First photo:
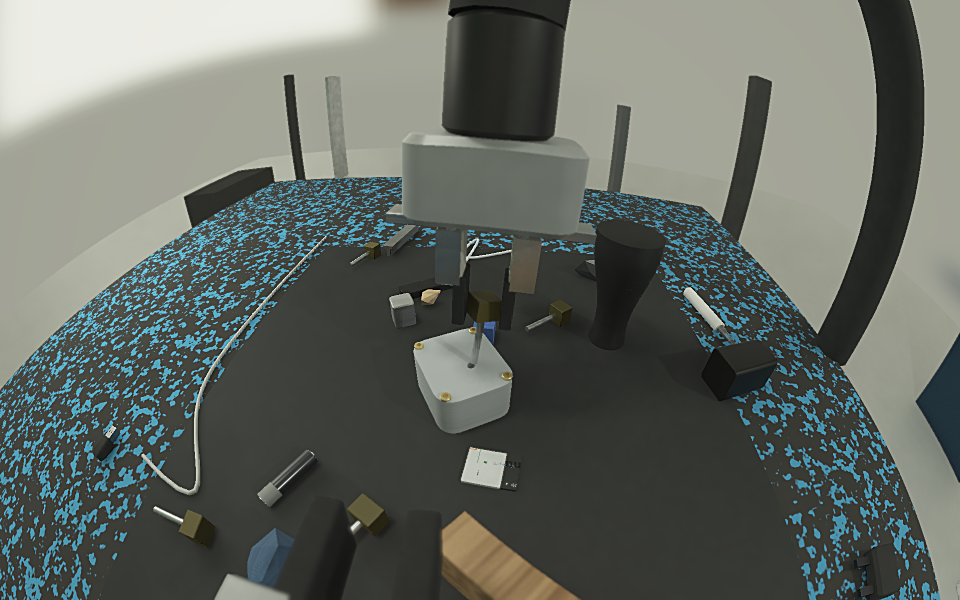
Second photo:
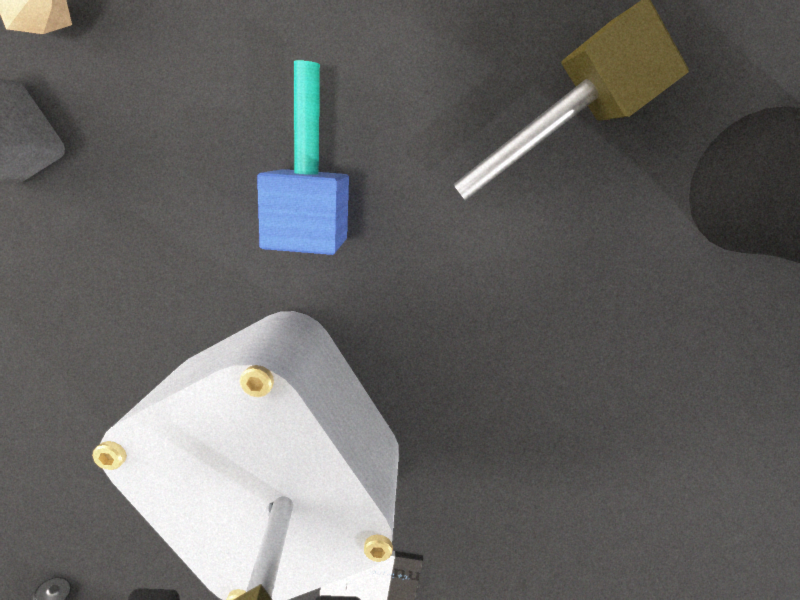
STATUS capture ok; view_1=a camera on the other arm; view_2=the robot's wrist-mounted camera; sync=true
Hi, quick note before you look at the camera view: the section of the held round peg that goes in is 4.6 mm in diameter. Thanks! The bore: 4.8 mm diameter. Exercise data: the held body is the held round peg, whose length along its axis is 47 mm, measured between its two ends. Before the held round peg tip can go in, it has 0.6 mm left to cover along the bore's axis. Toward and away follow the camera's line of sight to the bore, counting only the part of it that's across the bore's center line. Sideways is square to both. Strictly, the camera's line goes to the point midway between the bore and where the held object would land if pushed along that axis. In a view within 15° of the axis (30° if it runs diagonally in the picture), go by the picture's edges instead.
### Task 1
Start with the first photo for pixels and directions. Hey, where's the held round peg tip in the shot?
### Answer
(473, 362)

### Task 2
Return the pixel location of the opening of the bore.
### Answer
(470, 365)

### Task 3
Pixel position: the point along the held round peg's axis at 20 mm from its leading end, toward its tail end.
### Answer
(478, 335)

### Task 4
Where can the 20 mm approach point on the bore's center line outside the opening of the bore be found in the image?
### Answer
(470, 341)

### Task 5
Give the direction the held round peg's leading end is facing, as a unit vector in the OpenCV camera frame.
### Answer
[-0.16, 0.90, 0.41]

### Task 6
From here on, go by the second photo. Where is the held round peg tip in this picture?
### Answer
(283, 505)

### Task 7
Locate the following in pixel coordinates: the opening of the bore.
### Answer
(277, 511)

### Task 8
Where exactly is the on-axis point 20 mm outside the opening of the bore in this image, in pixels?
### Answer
(245, 594)

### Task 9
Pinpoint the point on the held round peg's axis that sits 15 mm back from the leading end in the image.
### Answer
(269, 554)

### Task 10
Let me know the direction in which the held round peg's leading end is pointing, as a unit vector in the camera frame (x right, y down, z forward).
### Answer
[-0.08, -0.17, 0.98]

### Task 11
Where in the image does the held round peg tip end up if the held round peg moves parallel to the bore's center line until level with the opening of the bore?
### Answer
(283, 503)

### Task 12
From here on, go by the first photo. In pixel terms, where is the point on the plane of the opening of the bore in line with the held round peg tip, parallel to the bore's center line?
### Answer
(473, 362)

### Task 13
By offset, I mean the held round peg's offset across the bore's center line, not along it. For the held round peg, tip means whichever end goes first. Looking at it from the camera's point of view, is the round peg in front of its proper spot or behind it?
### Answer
behind

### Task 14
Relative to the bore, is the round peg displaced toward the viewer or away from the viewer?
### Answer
Away from the viewer

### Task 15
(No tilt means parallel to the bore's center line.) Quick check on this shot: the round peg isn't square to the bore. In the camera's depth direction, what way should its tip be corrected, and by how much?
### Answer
Away from the camera, 9°

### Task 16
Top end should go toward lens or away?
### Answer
toward

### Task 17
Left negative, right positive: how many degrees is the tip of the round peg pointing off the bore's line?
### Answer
-9°

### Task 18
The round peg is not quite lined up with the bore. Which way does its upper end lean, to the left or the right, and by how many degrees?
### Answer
To the right, 9°

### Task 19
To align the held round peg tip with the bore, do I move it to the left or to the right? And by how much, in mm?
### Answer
Left, 1.8 mm

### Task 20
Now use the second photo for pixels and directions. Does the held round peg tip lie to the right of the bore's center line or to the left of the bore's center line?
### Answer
Right
